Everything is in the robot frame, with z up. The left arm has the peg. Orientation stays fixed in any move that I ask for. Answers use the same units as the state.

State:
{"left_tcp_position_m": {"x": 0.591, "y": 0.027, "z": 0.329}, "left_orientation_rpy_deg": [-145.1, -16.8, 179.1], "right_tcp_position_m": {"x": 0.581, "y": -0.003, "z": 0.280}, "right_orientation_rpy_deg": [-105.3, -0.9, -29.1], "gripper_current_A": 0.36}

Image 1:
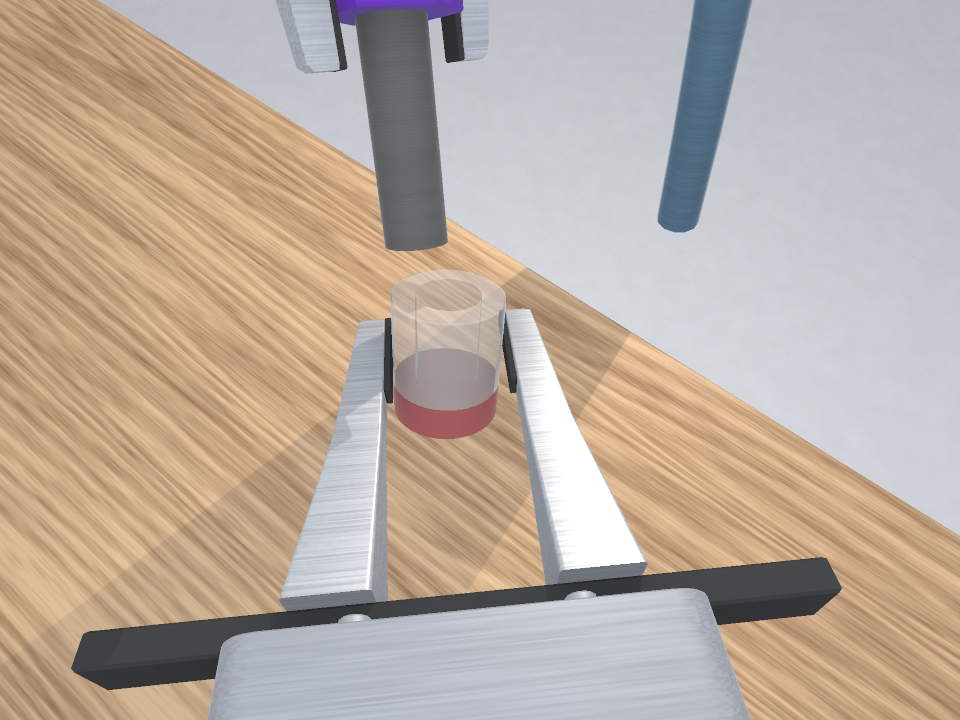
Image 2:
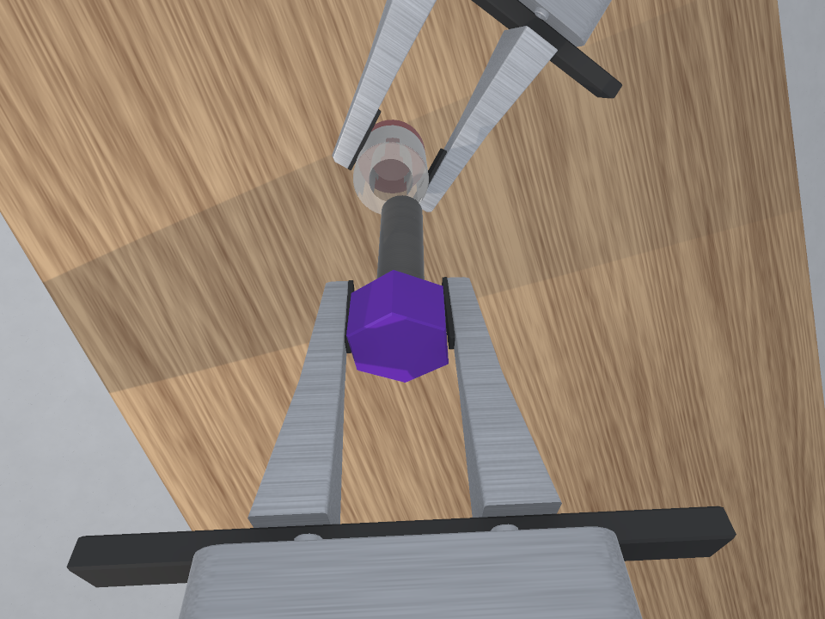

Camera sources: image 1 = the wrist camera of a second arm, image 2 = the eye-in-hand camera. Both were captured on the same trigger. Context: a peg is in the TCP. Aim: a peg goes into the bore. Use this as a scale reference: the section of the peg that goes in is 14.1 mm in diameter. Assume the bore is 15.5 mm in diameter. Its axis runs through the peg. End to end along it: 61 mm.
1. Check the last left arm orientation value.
[-145.1, -16.8, 179.1]
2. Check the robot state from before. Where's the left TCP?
{"x": 0.591, "y": 0.027, "z": 0.329}
